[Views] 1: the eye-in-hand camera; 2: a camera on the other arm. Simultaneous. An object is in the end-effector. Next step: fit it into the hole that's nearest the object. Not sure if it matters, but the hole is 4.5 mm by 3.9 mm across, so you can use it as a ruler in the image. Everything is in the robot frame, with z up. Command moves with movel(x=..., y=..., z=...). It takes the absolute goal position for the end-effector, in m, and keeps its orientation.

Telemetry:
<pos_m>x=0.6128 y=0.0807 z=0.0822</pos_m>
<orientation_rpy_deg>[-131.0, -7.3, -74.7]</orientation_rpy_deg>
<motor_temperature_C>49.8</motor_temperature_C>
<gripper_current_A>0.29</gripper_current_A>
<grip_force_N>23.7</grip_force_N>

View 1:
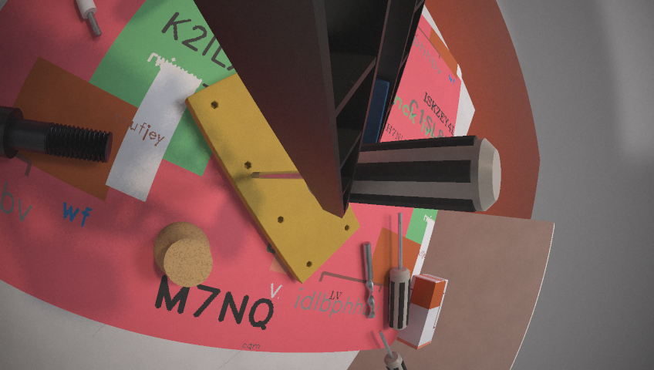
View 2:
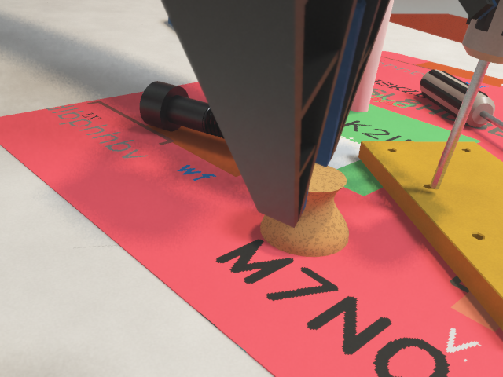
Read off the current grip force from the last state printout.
23.7 N

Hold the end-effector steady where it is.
movel(x=0.6128, y=0.0807, z=0.0822)
